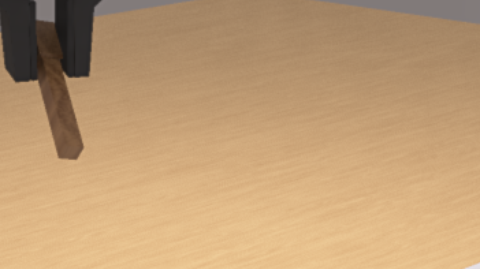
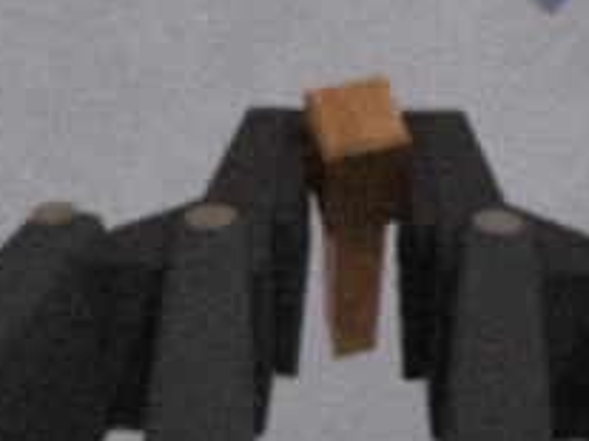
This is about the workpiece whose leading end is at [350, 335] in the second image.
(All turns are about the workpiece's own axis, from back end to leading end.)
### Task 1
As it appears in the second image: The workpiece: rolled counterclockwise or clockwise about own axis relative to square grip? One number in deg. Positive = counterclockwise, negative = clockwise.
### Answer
+16
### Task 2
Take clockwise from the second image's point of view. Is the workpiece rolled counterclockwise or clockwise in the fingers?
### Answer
Counterclockwise
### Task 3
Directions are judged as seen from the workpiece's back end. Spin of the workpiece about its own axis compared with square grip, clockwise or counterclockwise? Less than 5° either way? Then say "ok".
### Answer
Counterclockwise
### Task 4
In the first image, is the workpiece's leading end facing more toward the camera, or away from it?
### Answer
Toward
